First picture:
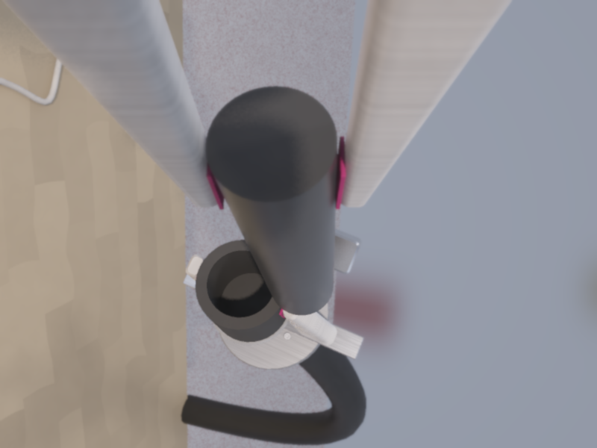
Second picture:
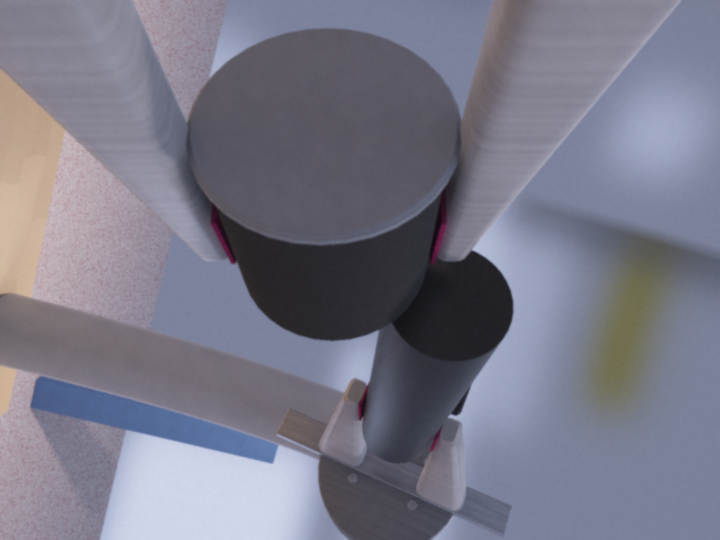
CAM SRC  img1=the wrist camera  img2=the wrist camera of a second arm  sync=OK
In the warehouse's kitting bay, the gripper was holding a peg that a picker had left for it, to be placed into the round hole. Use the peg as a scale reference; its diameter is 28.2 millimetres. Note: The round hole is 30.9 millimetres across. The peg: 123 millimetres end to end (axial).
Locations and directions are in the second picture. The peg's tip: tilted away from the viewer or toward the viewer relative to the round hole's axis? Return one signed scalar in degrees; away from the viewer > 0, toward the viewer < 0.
-0.6
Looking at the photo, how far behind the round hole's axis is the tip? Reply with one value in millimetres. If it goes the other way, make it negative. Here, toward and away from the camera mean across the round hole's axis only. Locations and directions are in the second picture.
-7.0
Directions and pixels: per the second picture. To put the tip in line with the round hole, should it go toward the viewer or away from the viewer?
Away
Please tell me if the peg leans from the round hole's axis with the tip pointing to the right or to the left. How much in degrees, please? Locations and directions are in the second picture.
Right, 2.4°
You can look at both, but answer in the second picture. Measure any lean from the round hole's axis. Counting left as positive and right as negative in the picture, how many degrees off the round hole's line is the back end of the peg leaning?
2.4°
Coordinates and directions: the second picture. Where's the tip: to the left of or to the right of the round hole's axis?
Right
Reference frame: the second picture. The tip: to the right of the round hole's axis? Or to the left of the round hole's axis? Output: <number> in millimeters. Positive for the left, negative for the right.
-26.4
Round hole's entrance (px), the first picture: (241, 283)
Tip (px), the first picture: (301, 283)
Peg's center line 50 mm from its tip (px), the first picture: (294, 248)
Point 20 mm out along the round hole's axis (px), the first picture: (235, 271)
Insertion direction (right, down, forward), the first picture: [0.02, 0.36, 0.93]
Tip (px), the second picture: (449, 299)
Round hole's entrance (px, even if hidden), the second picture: (334, 254)
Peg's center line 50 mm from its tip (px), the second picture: (420, 370)
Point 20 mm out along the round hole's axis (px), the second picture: (337, 293)
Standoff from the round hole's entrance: 2.8 mm
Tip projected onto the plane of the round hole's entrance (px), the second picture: (451, 294)
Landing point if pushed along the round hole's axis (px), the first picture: (301, 285)
